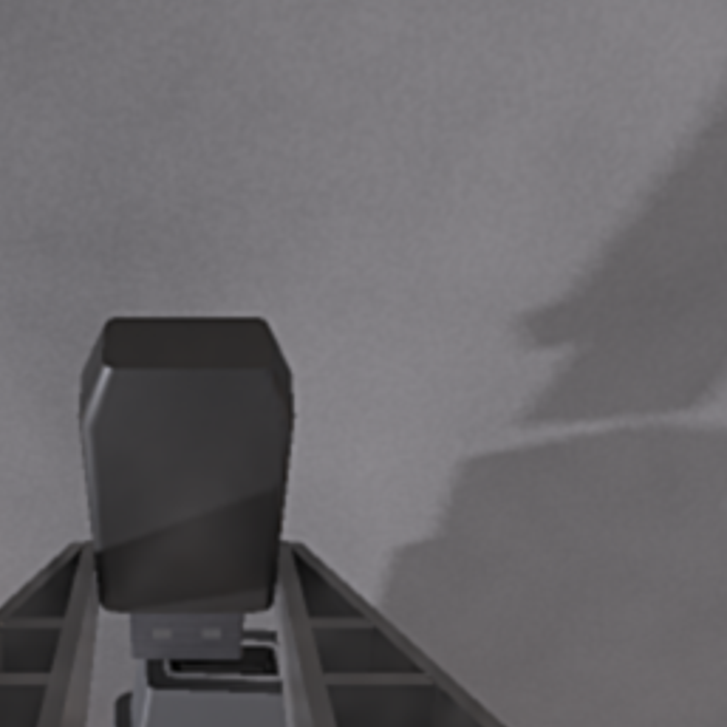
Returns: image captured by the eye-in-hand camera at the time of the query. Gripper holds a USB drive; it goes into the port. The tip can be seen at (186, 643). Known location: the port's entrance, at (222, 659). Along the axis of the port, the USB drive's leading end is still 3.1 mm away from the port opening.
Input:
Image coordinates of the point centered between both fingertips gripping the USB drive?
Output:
(186, 560)
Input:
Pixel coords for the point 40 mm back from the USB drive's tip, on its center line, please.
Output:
(186, 396)
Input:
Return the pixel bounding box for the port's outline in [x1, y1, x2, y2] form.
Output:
[166, 641, 280, 677]
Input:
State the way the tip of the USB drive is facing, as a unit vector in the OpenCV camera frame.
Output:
[0.00, 0.59, 0.81]
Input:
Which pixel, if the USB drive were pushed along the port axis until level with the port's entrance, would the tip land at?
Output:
(182, 663)
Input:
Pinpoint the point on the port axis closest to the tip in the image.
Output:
(227, 639)
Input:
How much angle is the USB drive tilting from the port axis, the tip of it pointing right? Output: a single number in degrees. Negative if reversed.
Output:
5
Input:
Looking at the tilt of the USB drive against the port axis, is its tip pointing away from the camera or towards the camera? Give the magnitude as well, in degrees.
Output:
away, 17°
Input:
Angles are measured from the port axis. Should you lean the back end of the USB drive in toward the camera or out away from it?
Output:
away
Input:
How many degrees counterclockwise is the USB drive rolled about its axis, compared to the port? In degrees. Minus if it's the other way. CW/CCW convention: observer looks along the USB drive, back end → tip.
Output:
-4
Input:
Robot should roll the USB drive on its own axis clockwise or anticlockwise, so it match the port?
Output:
anticlockwise
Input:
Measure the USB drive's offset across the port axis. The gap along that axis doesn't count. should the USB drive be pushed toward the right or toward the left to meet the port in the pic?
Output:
toward the right
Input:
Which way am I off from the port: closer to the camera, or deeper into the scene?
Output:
Closer to the camera.
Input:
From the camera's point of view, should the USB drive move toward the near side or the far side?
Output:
Toward the far side.
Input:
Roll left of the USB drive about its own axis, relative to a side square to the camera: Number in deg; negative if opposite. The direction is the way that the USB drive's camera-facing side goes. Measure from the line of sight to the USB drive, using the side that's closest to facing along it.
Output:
0
